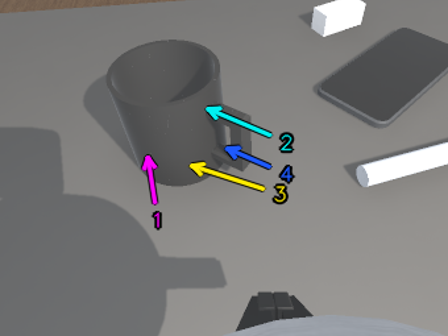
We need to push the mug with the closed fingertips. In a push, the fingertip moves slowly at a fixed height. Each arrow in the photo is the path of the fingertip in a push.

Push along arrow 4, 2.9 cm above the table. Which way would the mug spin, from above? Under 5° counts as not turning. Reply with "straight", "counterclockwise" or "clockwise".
straight
